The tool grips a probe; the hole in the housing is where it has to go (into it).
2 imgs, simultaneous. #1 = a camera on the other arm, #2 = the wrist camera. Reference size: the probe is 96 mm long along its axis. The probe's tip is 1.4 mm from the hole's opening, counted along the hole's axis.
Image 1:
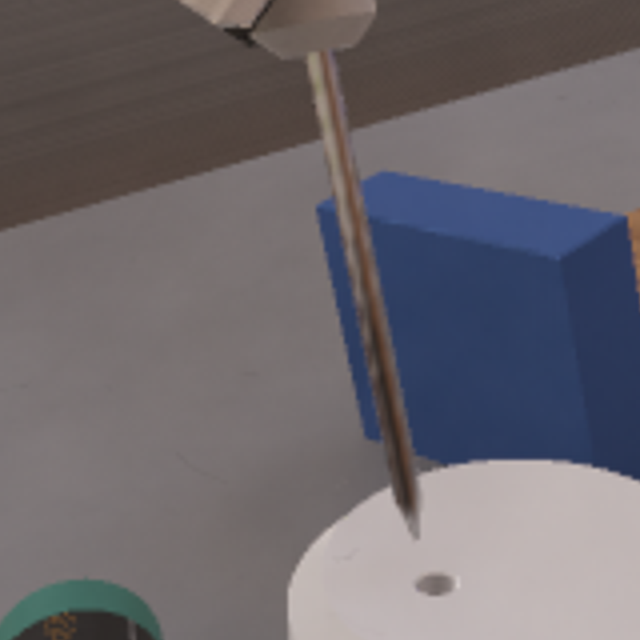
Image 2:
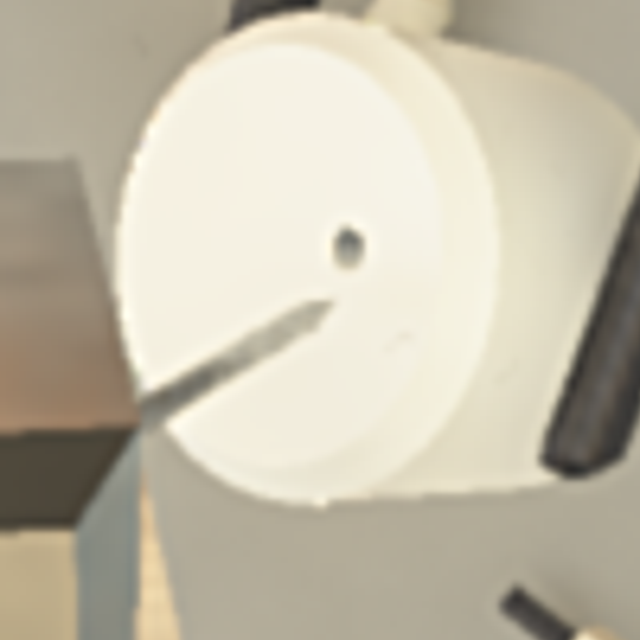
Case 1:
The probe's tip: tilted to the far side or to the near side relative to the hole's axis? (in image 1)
near side

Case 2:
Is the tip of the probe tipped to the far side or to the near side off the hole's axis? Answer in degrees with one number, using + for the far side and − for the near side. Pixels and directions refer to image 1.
-18

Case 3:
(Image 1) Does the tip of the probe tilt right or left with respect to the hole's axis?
right

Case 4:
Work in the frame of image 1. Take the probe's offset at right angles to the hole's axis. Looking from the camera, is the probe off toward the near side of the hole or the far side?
Far side
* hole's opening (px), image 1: [436, 582]
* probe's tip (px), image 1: [416, 540]
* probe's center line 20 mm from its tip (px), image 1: [362, 266]
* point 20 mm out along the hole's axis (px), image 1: [432, 322]
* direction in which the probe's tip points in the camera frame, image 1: [0.20, 0.98, -0.01]
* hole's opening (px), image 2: [346, 248]
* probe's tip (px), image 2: [333, 301]
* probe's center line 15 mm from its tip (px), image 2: [195, 384]
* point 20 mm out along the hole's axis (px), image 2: [129, 231]
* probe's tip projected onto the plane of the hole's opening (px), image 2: [347, 301]
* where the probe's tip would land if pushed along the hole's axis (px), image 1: [416, 558]
